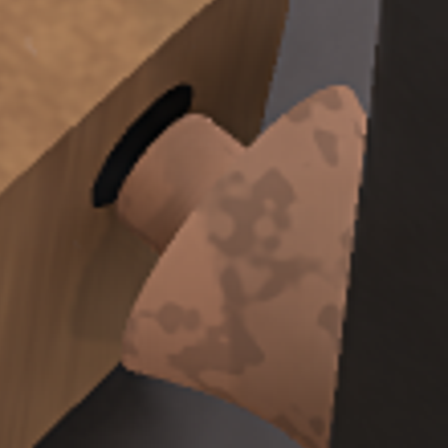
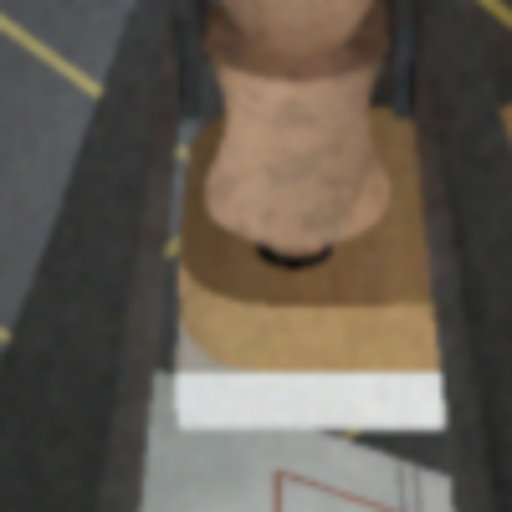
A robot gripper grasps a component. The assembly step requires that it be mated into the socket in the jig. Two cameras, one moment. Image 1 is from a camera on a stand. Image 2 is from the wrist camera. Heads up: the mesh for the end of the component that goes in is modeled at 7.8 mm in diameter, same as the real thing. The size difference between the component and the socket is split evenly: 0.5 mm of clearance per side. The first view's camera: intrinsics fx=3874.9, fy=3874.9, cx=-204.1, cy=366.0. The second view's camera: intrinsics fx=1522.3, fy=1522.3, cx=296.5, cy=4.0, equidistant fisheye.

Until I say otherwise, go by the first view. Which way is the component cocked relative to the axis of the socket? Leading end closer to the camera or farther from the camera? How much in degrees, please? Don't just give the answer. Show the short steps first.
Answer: If it were straight, the component would be seen about 74° from end-on
It's seen about 74° from end-on
Its back end leans 74 - 74 = 0°
Answer: 0°
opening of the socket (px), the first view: (142, 146)
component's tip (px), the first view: (157, 166)
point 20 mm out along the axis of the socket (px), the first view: (409, 357)
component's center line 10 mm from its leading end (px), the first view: (290, 269)
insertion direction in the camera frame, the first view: [-0.72, -0.61, 0.31]
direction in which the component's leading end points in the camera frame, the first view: [-0.73, -0.61, 0.32]
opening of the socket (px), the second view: (294, 245)
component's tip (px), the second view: (297, 234)
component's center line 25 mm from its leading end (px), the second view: (297, 42)
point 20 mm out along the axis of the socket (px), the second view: (294, 95)
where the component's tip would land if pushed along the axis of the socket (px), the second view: (297, 244)
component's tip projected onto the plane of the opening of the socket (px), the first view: (138, 150)
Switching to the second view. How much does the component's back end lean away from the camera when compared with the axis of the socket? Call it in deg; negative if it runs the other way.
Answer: 0
